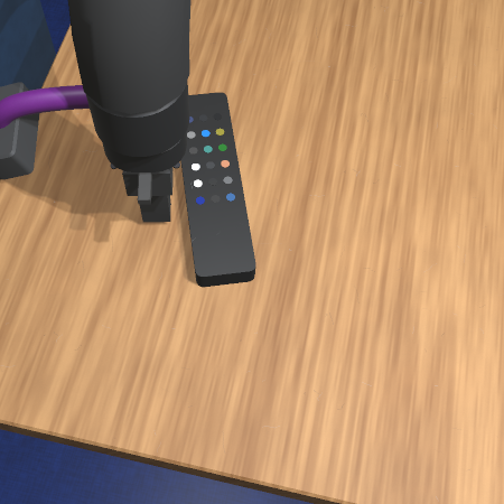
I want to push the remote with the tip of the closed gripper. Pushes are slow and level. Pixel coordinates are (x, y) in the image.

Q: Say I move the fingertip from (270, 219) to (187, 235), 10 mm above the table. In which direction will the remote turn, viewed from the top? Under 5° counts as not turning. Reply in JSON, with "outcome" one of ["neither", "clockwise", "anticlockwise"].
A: {"outcome": "clockwise"}
